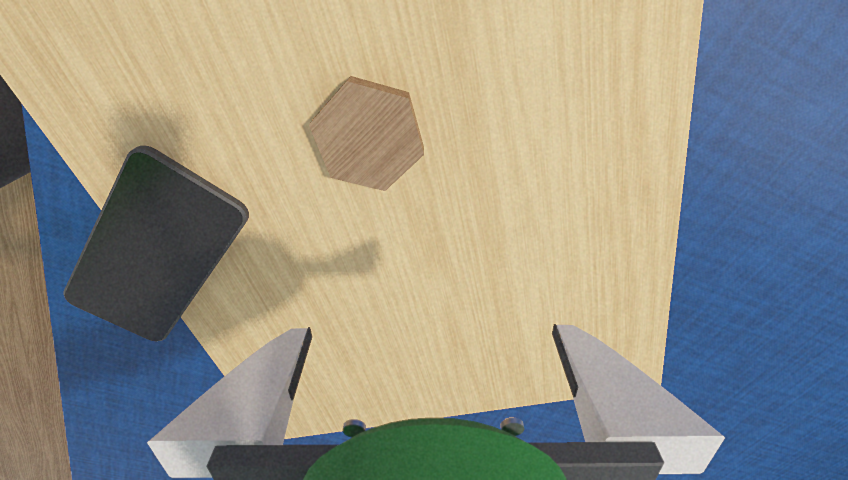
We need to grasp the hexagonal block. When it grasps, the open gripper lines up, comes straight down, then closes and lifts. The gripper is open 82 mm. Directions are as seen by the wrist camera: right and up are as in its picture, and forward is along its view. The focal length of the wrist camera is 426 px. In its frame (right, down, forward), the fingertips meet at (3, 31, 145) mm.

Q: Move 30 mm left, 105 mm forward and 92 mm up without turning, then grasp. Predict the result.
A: It's held firmly, and lifts cleanly.
